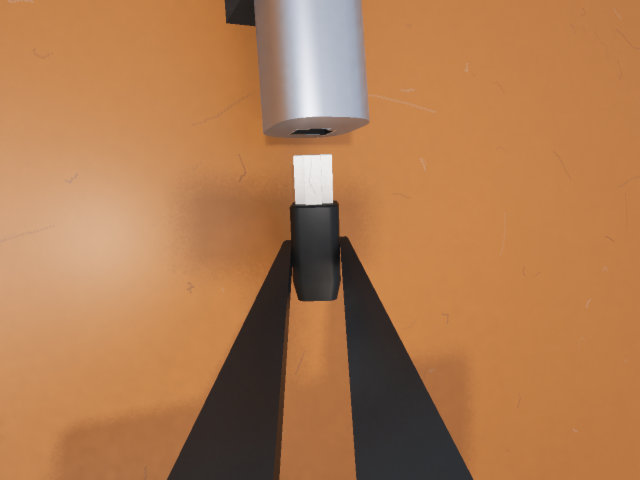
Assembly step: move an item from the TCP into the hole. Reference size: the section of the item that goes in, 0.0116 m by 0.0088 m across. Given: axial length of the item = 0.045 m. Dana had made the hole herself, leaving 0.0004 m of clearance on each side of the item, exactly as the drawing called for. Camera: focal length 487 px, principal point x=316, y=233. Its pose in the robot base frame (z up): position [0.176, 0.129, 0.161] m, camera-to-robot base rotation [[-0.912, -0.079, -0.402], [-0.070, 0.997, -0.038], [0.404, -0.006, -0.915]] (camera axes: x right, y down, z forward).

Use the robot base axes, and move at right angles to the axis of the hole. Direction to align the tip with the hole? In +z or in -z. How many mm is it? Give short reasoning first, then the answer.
Move right ≈ 0.2 mm, along [-0.90, -0.14, 0.41]
Move away from the camera ≈ -0.7 mm, along [-0.40, -0.06, -0.91]
z: 0.2 × 0.41 + -0.7 × -0.91 = 0.7 mm
Answer: +z, 0.7 mm
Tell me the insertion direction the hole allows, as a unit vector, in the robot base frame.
[0.15, -0.99, 0.00]
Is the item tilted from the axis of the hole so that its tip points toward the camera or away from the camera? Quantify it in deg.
toward, 9°
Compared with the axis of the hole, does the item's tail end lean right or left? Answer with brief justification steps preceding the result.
Tip at x=312, y=154
30 mm back along its center line: x=316, y=249
If it were straight, that would be at x=319, y=251
The difference has a component of 3.2 px left
At about 3.18 px/mm, that's 3.2 / 3.18 = 1.0 mm
Its tail end leans asin(1.0 / 30) = 2° that way, so its tip points right
Answer: left
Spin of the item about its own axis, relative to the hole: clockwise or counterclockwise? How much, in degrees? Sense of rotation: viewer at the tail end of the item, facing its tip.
counterclockwise, 26°
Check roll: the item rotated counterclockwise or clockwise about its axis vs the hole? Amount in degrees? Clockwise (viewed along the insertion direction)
counterclockwise, 26°
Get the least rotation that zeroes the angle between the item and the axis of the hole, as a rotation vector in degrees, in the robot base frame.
[9, 1, -2]
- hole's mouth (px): x=312, y=132
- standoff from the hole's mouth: 6.8 mm
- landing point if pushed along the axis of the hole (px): x=311, y=132
